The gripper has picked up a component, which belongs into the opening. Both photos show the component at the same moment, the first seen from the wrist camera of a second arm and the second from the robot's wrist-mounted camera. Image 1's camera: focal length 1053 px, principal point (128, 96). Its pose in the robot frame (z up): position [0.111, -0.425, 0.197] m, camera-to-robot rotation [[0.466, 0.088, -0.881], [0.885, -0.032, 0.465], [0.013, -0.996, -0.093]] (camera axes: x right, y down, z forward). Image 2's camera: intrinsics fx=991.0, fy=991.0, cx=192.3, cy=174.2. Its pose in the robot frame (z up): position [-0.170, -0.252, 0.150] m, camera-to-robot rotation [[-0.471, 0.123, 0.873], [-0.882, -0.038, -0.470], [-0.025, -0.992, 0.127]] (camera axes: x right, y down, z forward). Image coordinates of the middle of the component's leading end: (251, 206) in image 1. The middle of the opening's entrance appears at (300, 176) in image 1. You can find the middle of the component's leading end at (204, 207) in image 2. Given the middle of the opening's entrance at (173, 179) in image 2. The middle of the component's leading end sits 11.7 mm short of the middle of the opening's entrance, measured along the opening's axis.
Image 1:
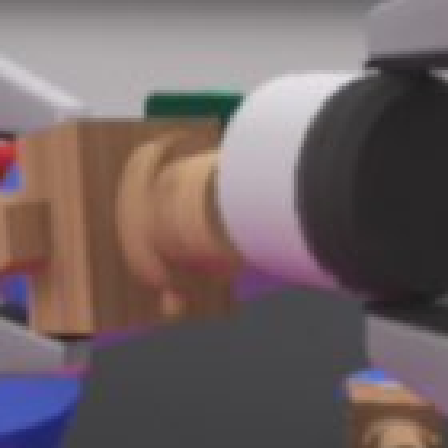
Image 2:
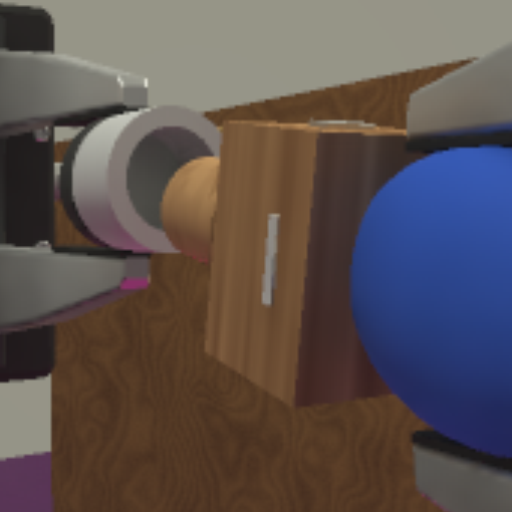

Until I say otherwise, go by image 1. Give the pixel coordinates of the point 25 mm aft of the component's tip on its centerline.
(164, 218)
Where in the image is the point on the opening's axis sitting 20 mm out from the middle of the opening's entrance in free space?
(216, 167)
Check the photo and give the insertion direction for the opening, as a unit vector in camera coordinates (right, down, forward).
[0.50, 0.00, -0.87]
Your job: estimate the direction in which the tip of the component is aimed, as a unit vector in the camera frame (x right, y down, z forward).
[0.49, -0.17, -0.86]
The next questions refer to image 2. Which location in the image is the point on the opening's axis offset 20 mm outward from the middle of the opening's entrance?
(231, 175)
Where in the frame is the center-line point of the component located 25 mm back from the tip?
(285, 232)
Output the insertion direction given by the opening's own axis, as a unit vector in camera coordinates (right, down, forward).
[-0.51, 0.04, 0.86]
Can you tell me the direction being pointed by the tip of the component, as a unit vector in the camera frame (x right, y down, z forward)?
[-0.50, -0.13, 0.86]
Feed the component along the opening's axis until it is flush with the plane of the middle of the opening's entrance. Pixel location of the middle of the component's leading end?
(171, 207)
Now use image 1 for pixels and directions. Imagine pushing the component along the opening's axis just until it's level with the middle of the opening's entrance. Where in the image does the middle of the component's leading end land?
(303, 214)
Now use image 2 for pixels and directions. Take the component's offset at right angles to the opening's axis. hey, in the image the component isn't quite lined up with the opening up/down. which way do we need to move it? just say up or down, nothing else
up
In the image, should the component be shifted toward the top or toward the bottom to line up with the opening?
Toward the top
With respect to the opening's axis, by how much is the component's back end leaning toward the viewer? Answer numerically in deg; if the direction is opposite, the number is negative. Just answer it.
1
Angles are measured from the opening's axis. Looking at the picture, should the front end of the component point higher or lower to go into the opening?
lower
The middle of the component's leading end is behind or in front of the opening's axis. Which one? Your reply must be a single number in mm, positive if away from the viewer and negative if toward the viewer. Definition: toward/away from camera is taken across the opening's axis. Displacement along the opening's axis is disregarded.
-0.7
